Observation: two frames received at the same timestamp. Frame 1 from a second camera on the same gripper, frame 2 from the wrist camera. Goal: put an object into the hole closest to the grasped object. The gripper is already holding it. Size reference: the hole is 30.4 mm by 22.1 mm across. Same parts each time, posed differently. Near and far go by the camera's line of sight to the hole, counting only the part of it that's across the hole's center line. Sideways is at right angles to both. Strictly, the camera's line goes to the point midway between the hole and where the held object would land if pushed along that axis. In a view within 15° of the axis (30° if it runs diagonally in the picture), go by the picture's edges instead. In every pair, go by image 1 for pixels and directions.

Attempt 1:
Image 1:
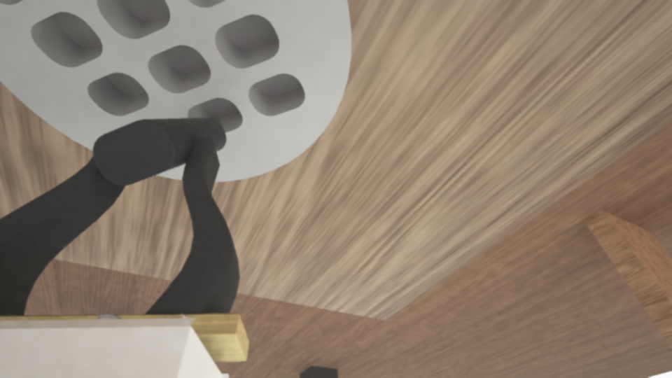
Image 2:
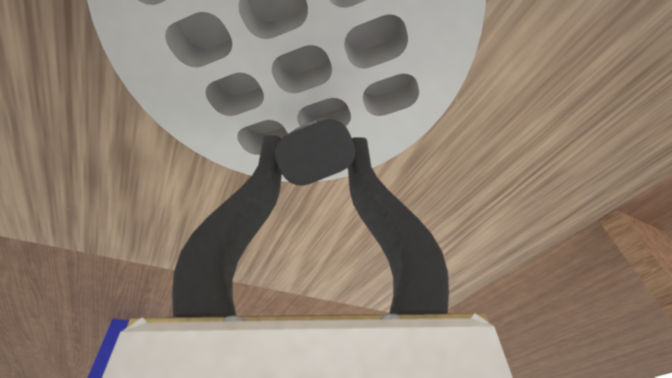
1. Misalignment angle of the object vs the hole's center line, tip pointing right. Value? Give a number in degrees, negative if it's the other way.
15

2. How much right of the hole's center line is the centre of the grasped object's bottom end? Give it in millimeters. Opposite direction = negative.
-3

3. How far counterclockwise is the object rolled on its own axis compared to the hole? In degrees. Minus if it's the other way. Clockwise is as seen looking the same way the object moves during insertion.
0

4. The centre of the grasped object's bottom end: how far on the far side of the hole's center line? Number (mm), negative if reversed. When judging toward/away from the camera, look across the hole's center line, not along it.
4
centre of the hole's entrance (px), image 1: (215, 118)
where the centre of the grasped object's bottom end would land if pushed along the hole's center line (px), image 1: (208, 120)

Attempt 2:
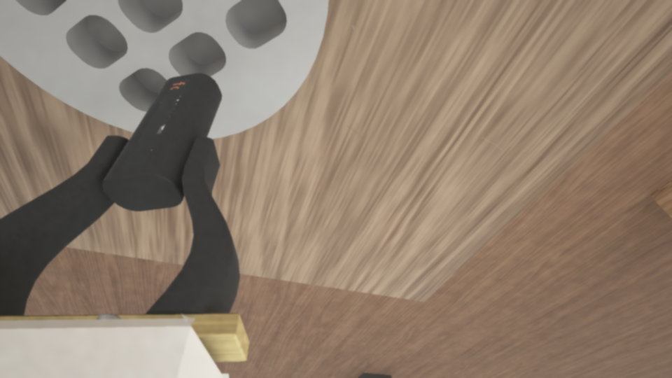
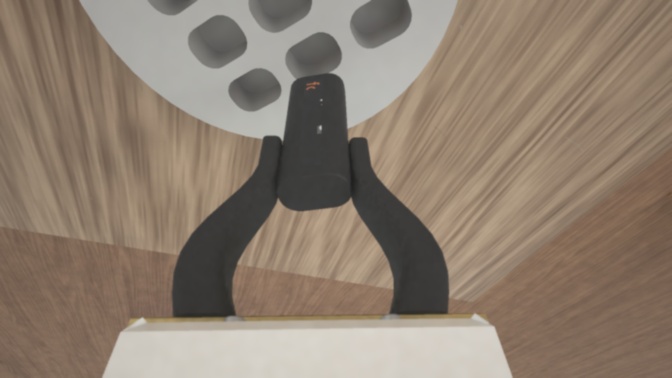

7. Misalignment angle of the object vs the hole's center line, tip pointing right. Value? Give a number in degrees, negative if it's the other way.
-1

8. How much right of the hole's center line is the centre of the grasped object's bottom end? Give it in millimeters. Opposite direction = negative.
6

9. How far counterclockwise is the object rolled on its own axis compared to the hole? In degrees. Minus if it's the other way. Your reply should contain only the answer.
-19

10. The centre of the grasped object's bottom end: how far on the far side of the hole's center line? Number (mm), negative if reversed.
3
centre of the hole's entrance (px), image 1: (197, 58)
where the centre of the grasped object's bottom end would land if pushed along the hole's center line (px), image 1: (205, 70)

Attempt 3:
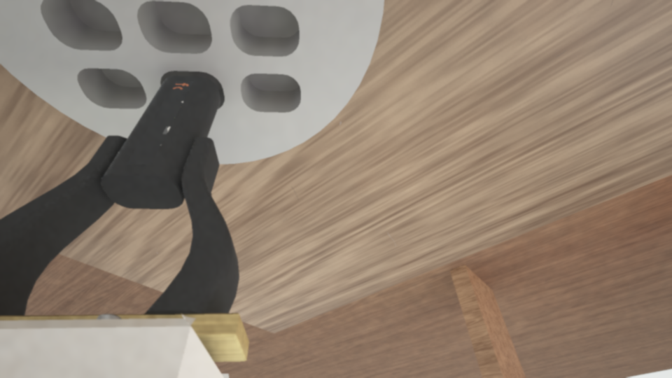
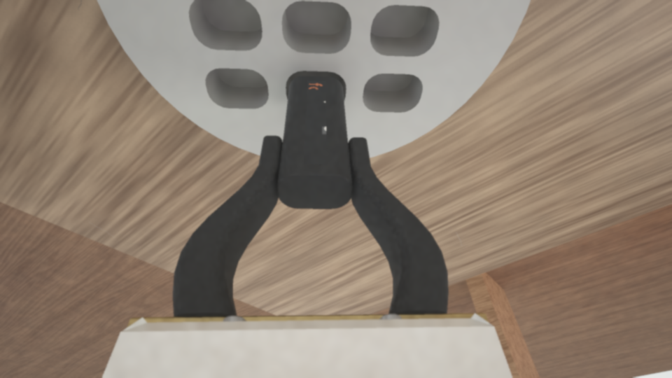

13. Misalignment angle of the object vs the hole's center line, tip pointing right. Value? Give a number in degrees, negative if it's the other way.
0

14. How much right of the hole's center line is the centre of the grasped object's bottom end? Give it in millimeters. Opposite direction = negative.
0

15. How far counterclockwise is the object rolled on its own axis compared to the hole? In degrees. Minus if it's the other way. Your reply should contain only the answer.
0

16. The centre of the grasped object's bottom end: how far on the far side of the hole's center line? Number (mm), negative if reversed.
0
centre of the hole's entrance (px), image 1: (193, 91)
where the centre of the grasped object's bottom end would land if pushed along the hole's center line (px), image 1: (193, 91)

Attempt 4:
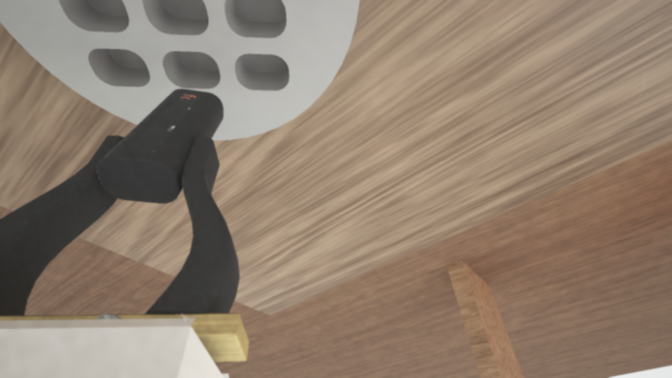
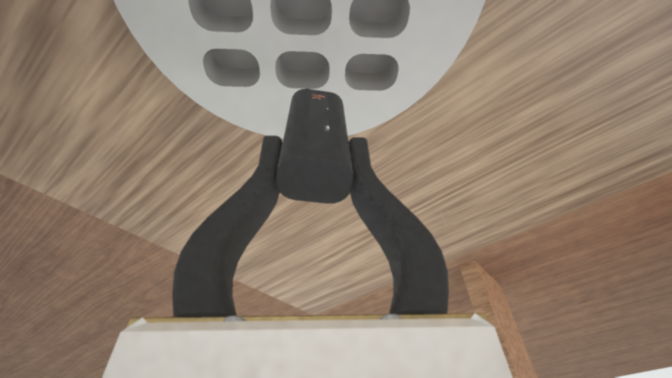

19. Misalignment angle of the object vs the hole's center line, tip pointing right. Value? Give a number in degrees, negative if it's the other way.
7

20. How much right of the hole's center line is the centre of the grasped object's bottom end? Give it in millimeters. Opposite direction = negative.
10

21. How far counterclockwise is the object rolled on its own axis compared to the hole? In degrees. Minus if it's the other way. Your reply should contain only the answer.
-6

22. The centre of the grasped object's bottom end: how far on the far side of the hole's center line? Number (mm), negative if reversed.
0
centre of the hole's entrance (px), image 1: (192, 70)
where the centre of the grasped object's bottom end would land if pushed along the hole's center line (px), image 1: (209, 80)

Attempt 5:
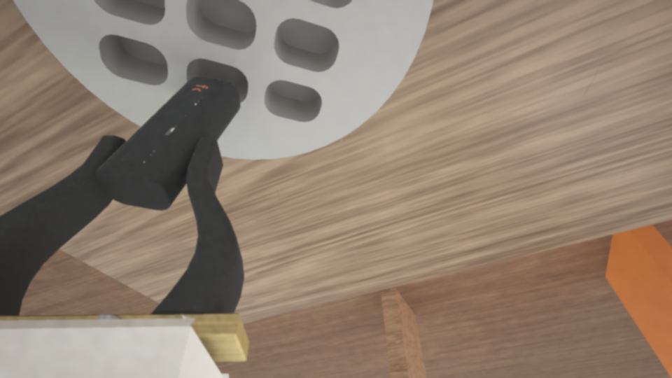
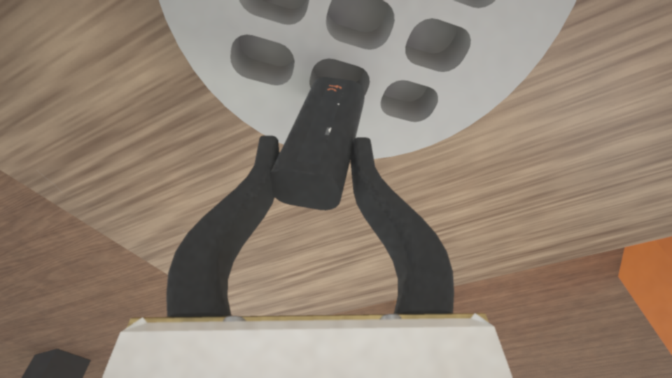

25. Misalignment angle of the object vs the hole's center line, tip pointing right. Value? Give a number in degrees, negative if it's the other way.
9

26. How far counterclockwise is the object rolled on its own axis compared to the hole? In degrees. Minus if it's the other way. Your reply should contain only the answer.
14

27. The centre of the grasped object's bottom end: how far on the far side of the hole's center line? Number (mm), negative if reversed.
3
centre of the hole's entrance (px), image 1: (217, 82)
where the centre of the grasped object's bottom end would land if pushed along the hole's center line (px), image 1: (217, 89)
